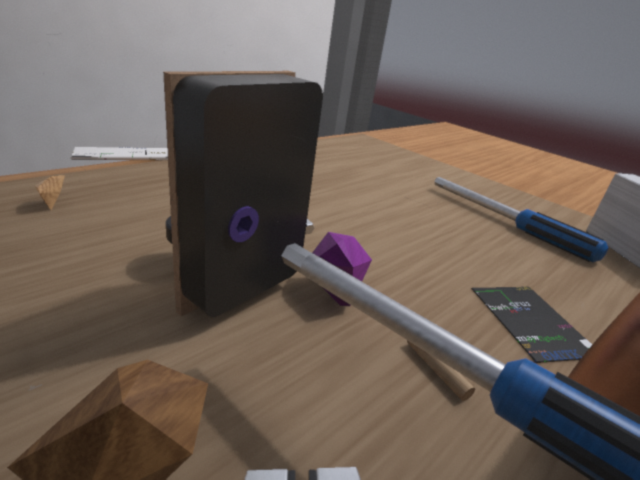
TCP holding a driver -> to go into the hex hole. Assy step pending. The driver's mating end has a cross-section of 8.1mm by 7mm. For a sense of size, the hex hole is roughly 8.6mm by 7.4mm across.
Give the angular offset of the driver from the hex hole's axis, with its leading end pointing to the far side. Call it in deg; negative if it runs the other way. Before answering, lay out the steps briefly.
Leading end at (288, 252)
50 mm back along its center line: (407, 324)
If it were straight, that would be at (410, 323)
The difference has a component of 1.7 px to the near side
At about 0.89 px/mm, that's 1.7 / 0.89 = 1.9 mm
Its rear end leans asin(1.9 / 50) = 2° that way, so its leading end points to the far side
Answer: +2

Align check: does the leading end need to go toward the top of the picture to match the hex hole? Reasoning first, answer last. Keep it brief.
Leading end at (288, 252), hex hole at (244, 225)
Gap along the axis ≈ 24.0 mm
Pushed straight in, it lands at (244, 227)
Its miss has a component of 1.8 px toward the bottom of the picture
Scale that way ≈ 2.56 px/mm
Offset = 1.8 / 2.56 = 0.7 mm
Answer: Yes
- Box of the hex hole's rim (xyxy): [236, 215, 252, 234]
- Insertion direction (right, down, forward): [-0.75, -0.40, 0.53]
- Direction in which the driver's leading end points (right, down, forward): [-0.73, -0.40, 0.56]
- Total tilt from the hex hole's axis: 2°
